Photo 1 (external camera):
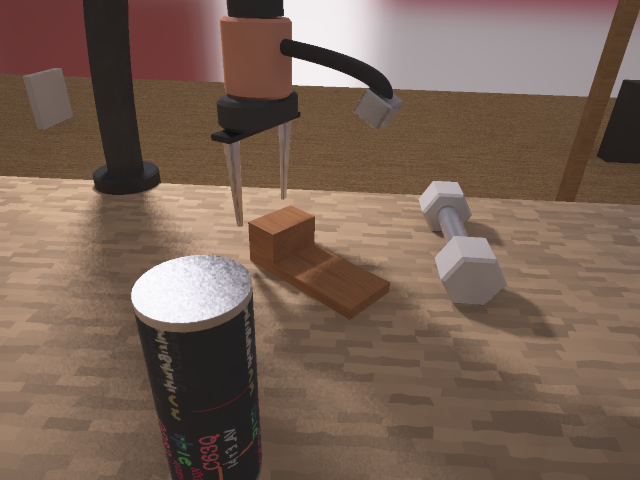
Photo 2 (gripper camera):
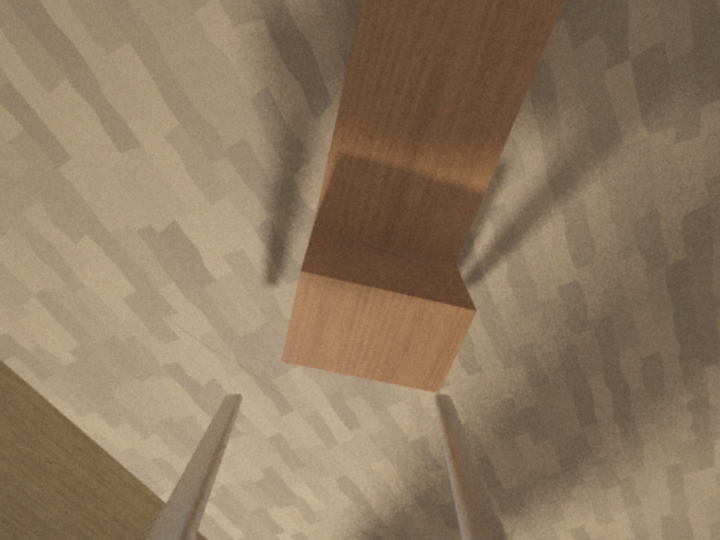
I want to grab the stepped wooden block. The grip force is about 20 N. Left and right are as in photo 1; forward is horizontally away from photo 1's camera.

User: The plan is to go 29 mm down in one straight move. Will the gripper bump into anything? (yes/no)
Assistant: no
